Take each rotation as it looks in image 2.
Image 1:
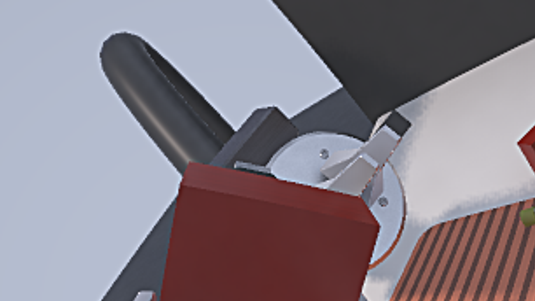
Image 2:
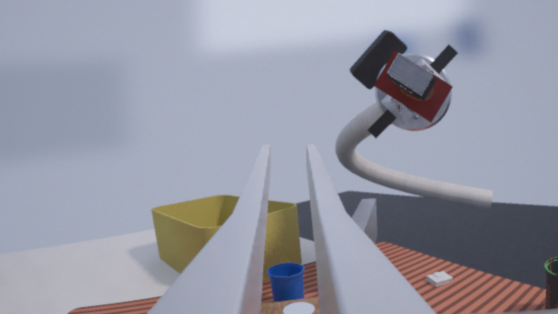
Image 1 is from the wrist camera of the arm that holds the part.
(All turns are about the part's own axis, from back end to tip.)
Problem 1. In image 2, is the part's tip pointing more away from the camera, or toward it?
Toward

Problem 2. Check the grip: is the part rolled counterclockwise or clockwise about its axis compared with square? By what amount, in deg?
Counterclockwise, 13°
